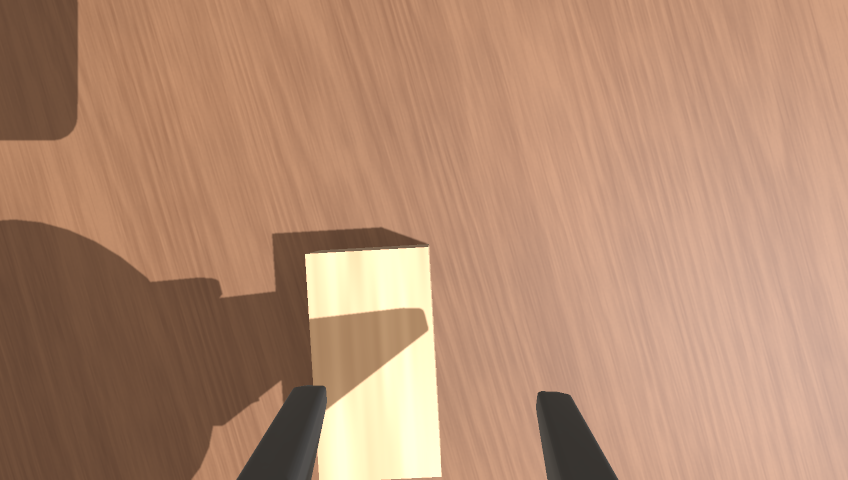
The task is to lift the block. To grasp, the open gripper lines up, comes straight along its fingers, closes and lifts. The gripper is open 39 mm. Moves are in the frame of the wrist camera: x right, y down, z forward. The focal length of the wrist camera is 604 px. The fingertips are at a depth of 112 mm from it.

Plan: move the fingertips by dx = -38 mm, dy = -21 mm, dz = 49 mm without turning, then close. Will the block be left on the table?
Yes.

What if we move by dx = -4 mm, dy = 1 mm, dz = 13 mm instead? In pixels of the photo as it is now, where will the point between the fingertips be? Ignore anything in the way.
(412, 385)

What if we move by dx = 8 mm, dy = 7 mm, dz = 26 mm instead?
(464, 397)

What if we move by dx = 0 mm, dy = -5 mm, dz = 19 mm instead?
(430, 350)

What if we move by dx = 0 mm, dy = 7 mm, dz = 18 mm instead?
(430, 408)

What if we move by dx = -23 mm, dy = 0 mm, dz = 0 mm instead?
(306, 397)

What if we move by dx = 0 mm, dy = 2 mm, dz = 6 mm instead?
(430, 402)

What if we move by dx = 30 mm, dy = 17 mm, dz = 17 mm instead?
(571, 455)

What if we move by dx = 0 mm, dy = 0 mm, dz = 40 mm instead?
(429, 356)
